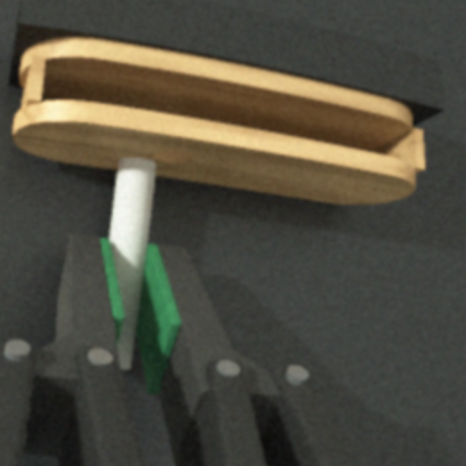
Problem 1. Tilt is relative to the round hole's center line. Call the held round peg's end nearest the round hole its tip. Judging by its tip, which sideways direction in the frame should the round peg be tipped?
Left
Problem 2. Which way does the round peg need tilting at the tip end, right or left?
Left
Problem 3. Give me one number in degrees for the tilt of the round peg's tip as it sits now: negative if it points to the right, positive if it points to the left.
-2.2°
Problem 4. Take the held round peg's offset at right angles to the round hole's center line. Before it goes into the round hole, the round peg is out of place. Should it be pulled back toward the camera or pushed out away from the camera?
Pulled back
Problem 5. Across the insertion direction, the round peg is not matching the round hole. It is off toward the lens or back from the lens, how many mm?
Back from the lens, 6.3 mm.
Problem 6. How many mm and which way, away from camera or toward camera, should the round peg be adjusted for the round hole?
6.3 mm toward the camera.
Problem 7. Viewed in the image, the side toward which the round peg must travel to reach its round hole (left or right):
Right
